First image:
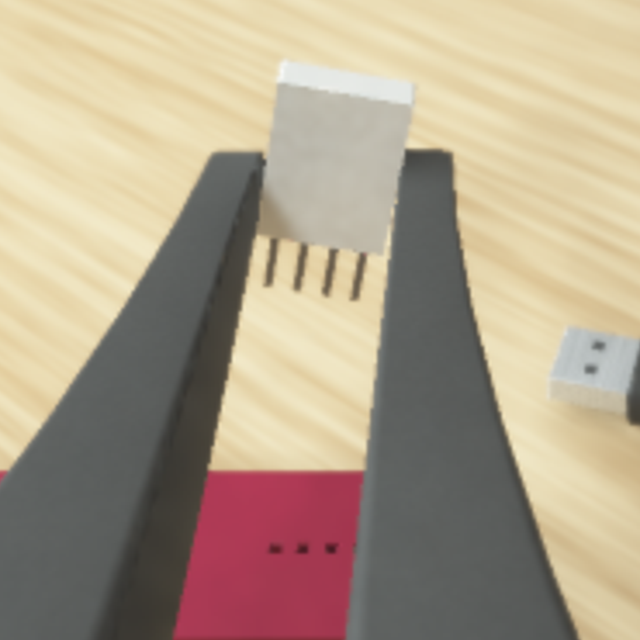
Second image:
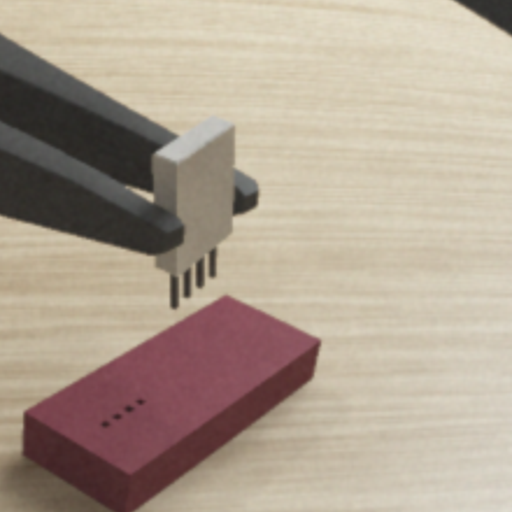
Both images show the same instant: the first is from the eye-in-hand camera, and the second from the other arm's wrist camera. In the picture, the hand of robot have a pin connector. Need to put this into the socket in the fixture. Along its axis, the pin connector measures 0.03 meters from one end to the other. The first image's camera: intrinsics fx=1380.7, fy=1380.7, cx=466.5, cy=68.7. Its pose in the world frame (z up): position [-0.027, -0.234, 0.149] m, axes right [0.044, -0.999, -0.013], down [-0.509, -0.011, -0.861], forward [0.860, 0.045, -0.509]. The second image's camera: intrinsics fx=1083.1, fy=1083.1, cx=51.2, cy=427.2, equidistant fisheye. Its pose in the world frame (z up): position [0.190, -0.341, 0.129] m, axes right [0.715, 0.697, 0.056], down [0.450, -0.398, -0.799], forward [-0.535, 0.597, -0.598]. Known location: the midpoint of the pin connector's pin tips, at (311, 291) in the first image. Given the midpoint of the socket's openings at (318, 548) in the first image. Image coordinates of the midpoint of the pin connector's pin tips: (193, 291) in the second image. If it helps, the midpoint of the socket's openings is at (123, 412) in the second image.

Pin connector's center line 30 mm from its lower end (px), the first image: (348, 80)
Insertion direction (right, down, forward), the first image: [0.01, 0.86, 0.51]
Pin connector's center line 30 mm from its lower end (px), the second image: (195, 137)
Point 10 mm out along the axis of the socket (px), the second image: (128, 368)
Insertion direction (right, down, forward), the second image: [-0.06, 0.80, 0.60]
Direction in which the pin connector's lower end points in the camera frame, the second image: [0.07, 0.69, 0.72]
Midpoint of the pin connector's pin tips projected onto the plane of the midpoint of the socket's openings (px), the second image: (171, 440)
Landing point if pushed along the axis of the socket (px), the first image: (328, 476)

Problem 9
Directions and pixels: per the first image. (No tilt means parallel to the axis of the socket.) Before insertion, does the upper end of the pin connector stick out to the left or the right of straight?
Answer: right

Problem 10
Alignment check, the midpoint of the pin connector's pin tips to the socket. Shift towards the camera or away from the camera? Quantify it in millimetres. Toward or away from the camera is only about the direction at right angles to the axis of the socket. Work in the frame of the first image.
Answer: Towards, 11.5 mm

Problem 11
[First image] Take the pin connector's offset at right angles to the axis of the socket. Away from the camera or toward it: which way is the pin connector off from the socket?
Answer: away

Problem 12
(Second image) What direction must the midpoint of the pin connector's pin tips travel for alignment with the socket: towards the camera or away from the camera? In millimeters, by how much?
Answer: Away, 6.6 mm

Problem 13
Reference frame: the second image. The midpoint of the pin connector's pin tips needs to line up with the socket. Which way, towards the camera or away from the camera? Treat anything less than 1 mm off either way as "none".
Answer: Away
